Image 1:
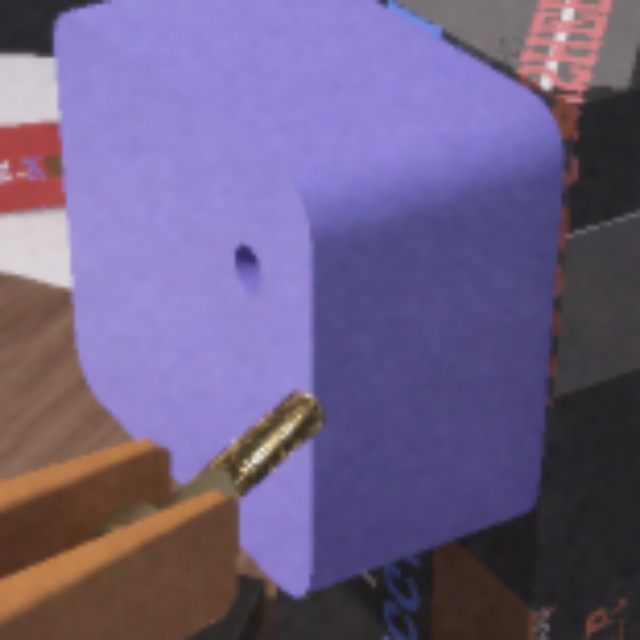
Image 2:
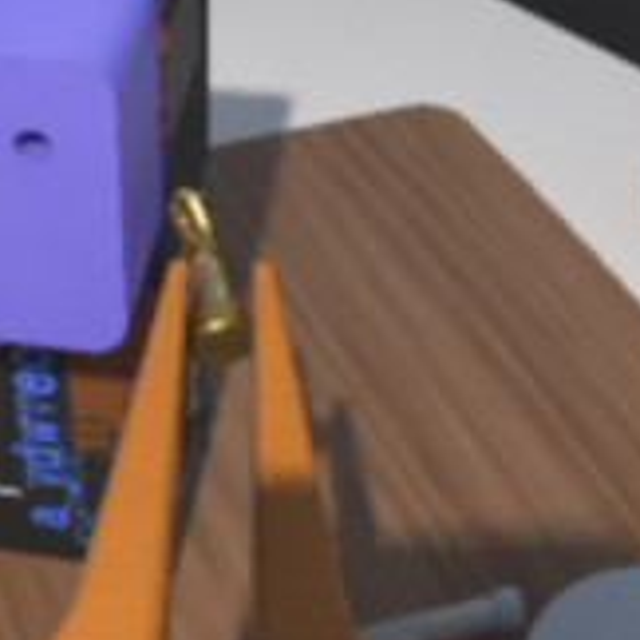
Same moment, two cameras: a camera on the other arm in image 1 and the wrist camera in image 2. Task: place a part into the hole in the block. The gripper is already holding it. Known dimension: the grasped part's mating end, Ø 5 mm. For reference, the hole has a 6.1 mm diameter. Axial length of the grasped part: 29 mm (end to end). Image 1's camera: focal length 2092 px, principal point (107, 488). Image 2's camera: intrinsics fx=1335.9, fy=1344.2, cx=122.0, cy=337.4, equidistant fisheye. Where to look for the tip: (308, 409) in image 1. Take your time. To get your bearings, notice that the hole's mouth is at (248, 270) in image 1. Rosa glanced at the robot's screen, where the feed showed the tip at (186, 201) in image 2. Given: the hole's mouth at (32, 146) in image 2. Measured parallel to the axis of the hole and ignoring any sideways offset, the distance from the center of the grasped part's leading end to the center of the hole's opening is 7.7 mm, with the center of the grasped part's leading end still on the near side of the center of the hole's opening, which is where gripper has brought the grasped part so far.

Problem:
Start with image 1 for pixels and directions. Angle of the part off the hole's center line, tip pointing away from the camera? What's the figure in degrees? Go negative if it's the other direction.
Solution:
12
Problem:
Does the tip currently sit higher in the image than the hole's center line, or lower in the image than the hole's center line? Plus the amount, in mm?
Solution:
16.4 mm lower
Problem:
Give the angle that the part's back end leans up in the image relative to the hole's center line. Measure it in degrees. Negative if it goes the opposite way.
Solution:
-18
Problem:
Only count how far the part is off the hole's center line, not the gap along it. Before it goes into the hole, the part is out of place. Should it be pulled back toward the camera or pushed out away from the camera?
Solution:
Pushed out
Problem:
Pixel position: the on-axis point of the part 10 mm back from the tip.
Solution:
(246, 462)
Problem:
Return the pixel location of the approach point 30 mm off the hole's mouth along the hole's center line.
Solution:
(8, 343)
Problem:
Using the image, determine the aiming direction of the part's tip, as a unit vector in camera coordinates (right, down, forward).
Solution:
[0.67, -0.56, 0.49]
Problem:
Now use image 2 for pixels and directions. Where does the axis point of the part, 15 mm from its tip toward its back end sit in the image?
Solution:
(204, 274)
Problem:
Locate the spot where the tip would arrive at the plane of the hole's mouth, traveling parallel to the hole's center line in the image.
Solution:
(195, 172)
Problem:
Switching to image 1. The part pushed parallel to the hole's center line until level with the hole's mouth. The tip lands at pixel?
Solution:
(371, 388)
